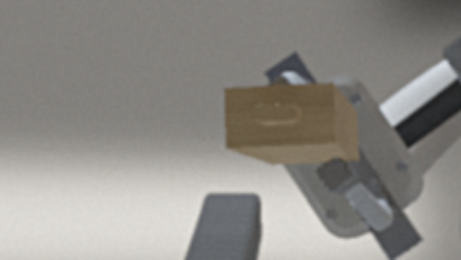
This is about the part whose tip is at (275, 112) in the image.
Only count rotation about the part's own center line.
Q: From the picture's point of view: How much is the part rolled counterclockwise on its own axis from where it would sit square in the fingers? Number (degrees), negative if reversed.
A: -31.6
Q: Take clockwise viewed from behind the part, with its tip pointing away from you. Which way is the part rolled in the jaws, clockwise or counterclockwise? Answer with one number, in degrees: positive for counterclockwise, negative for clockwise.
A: 31.6
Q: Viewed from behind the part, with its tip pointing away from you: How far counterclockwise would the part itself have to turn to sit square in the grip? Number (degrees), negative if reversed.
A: -31.6
